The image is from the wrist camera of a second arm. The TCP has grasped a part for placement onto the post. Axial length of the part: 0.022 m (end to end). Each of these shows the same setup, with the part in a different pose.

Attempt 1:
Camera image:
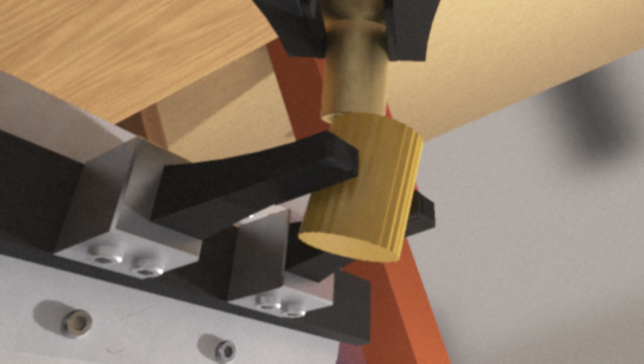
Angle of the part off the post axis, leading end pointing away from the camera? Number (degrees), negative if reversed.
13

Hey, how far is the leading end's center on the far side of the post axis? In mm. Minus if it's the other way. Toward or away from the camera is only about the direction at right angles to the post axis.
-6.4
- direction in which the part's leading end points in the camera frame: [0.19, -0.89, 0.42]

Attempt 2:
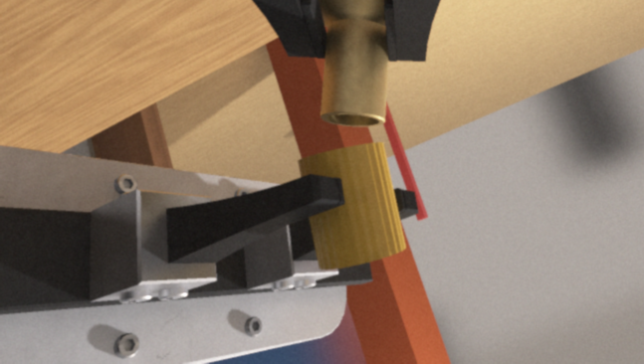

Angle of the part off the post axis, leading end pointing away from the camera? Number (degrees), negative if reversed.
-4

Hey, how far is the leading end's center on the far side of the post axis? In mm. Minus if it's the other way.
3.9
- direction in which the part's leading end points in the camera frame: [-0.22, -0.97, 0.09]

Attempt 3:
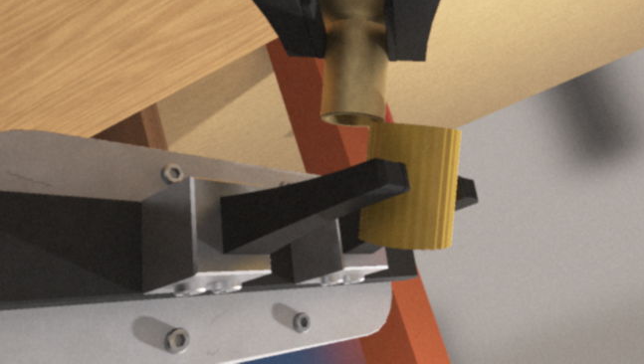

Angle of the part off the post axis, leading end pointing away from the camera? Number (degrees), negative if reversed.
-9

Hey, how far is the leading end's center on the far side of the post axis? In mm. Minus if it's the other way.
-5.2
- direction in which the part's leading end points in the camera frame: [0.09, -0.99, 0.05]

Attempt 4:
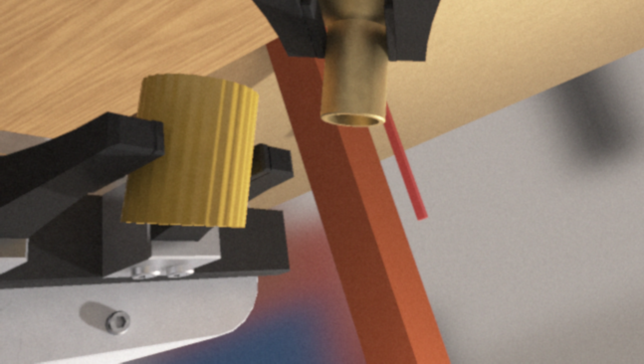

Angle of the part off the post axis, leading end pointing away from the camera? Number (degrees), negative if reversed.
0

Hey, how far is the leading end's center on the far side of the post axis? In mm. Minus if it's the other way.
-14.1
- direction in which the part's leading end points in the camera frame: [0.04, -0.98, 0.21]

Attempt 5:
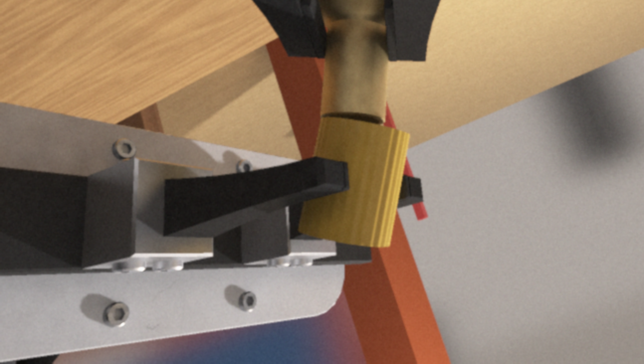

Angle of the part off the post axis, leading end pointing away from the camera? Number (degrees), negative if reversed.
-6

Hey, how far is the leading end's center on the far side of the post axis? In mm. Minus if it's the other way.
-2.0
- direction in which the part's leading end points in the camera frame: [0.18, -0.98, 0.12]

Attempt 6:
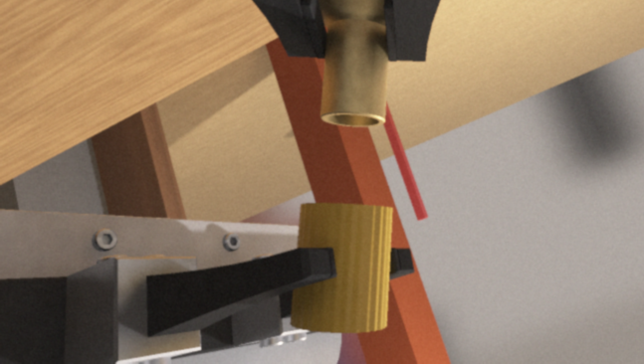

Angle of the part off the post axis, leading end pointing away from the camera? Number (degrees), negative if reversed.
0

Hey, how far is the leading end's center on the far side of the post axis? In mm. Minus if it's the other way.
0.0
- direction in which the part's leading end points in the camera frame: [0.04, -0.98, 0.21]
